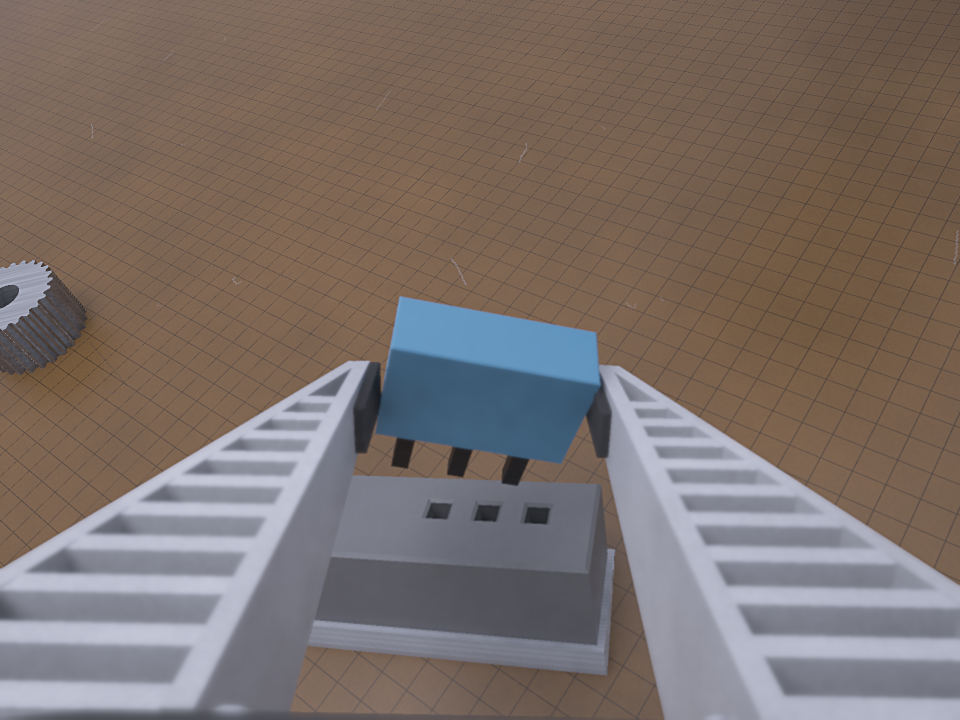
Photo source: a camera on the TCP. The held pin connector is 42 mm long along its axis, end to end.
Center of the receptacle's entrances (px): [486, 510]
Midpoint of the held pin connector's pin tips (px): [455, 469]
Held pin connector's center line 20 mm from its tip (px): [474, 413]
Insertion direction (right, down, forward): [0.15, 0.83, 0.53]
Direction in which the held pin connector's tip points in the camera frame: [-0.21, 0.66, 0.73]
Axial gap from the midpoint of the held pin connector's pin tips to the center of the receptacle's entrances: 20 mm
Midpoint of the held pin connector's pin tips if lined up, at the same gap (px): [473, 444]
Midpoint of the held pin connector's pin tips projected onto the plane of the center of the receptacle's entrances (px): [470, 536]

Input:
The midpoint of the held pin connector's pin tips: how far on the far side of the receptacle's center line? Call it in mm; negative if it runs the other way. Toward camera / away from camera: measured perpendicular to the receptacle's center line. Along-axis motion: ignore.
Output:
-7

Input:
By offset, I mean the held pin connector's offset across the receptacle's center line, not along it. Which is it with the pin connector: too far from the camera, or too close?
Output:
Too close to the camera, 7 mm.

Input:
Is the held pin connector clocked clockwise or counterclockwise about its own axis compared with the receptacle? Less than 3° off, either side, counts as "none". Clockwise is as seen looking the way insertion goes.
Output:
Counterclockwise

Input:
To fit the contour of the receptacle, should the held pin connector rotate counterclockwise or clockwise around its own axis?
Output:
Clockwise

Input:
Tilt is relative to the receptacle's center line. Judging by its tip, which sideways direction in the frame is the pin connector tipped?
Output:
Left

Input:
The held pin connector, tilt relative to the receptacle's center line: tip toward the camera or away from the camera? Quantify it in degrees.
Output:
19° away

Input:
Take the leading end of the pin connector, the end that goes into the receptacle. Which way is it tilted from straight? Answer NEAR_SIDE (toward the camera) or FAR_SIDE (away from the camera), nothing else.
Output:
FAR_SIDE

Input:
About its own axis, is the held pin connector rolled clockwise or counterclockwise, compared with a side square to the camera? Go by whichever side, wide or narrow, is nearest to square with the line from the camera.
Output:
Counterclockwise
